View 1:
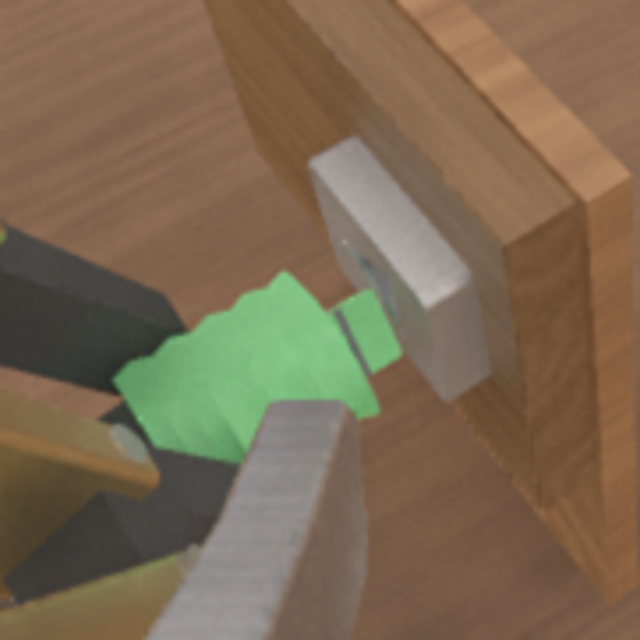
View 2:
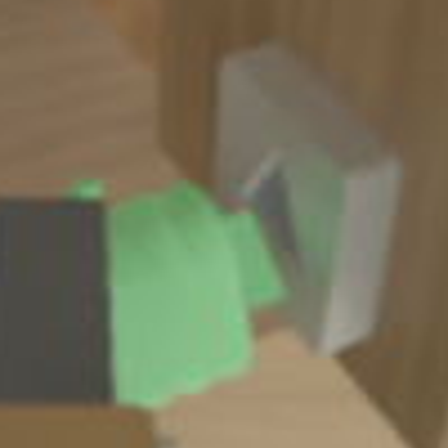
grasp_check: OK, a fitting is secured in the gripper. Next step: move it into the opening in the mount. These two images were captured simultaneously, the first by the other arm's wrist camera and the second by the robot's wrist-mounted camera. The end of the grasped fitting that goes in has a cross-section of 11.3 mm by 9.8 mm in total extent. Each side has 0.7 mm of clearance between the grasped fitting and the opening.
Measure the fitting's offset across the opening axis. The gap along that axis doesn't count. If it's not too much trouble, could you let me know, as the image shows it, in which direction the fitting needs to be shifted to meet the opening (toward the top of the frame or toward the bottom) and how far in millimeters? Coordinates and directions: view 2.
Toward the top of the frame, 5 mm
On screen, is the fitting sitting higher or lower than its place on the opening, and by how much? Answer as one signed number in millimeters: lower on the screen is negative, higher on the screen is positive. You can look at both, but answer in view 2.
-5 mm
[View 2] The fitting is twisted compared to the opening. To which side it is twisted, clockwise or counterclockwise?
Counterclockwise
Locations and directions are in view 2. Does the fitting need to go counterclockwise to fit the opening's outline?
No
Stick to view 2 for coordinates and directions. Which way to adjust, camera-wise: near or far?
Near.
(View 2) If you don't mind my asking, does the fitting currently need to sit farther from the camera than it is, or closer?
closer
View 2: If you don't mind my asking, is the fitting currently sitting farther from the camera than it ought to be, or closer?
farther
